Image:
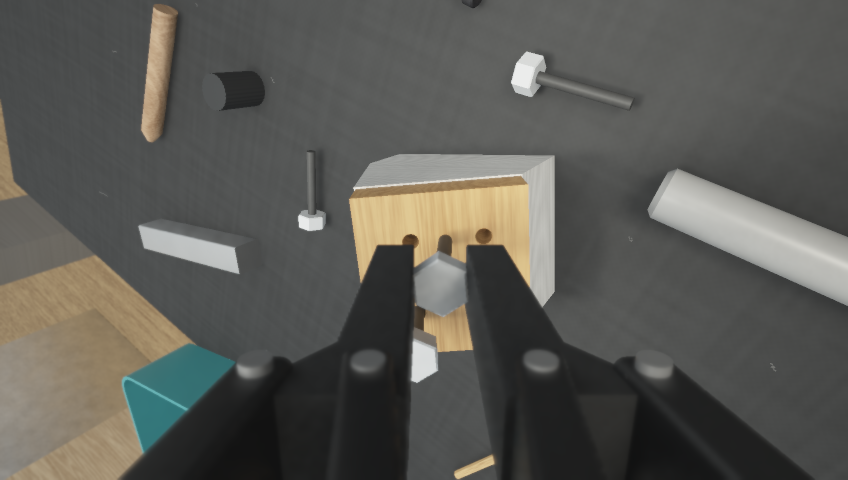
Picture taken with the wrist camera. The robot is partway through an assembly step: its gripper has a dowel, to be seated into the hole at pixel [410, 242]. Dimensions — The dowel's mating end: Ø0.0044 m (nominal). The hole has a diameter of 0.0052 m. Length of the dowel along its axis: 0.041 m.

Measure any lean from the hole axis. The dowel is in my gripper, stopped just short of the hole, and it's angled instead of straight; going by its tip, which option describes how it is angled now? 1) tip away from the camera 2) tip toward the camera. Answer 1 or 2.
1

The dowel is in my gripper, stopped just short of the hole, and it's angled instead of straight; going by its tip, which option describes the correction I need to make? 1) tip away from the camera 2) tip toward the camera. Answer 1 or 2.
2

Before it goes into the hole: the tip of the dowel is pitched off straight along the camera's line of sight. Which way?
Away from the lens

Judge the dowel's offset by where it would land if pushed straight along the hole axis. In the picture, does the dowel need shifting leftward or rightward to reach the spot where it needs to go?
It needs shifting leftward.

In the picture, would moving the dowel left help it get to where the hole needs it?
Yes

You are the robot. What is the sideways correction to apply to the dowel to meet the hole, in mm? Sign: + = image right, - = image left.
-10.9 mm

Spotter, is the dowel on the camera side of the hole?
Yes

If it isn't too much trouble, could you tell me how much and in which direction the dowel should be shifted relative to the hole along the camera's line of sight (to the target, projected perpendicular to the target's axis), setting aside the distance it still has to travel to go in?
1.5 mm away from the camera

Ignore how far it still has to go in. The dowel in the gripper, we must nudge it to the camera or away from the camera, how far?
Away from the camera, 1.5 mm.

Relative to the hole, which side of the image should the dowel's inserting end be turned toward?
Left

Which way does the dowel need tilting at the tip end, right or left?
Left

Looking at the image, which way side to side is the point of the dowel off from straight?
Right
